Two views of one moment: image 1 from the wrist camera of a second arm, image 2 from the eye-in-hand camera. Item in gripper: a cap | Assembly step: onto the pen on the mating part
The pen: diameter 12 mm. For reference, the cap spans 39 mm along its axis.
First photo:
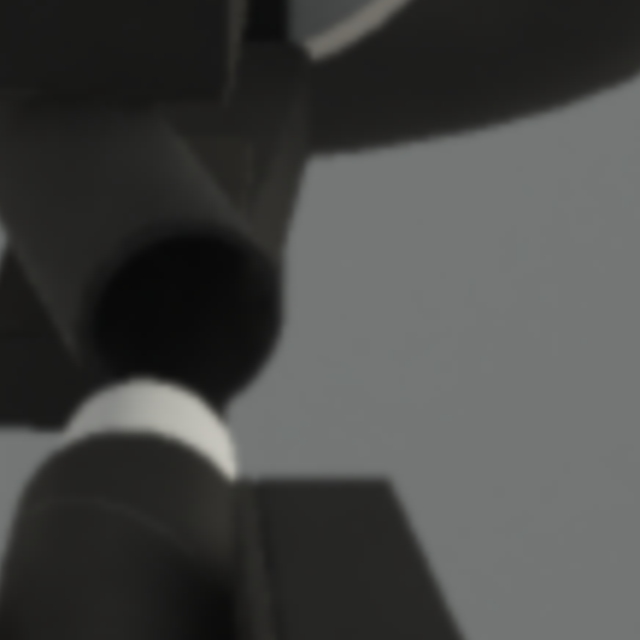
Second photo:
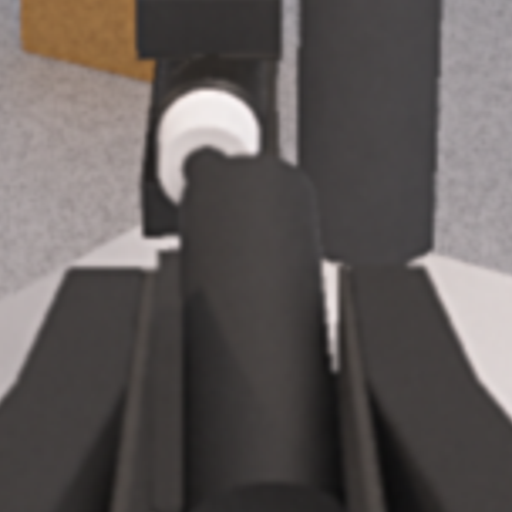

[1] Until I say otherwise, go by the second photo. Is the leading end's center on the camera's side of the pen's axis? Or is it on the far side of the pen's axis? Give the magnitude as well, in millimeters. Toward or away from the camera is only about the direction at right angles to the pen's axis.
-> 1.5 mm to the camera's side
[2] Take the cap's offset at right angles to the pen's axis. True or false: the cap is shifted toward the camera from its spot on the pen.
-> True
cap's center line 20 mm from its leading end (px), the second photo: x=255, y=351
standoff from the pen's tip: 5.0 mm
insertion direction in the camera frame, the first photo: [-0.11, 0.21, -0.97]
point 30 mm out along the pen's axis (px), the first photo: x=186, y=243
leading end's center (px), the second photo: x=247, y=200
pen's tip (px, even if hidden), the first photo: x=155, y=418
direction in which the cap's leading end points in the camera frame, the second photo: [-0.05, -0.57, 0.82]
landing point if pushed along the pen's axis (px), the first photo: x=176, y=352
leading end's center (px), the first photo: x=182, y=321
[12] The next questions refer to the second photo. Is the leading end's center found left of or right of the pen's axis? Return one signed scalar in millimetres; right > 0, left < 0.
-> 4.6
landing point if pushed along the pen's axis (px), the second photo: x=247, y=181
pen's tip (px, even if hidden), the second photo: x=205, y=193
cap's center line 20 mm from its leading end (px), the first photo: x=103, y=203
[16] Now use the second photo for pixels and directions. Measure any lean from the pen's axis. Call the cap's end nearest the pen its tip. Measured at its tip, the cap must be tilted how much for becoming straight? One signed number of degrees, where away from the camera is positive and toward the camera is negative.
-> +21°
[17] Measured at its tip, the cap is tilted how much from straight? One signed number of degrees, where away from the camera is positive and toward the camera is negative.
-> -21°
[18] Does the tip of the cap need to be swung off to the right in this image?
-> Yes.
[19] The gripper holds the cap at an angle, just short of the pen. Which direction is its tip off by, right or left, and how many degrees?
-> Left, 3 degrees
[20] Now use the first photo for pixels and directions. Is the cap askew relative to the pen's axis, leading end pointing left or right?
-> right
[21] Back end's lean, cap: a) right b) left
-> b
